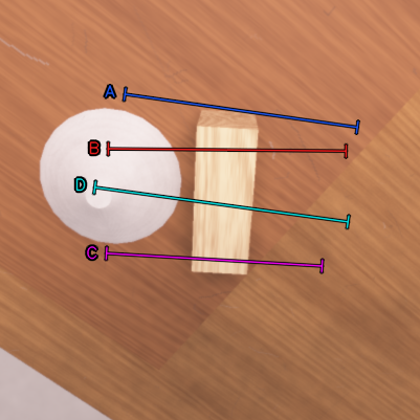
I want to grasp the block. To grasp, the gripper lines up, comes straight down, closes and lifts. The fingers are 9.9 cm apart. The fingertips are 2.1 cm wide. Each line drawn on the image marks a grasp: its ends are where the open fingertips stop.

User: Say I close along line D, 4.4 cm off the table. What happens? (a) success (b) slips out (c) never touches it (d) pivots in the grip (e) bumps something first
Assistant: c
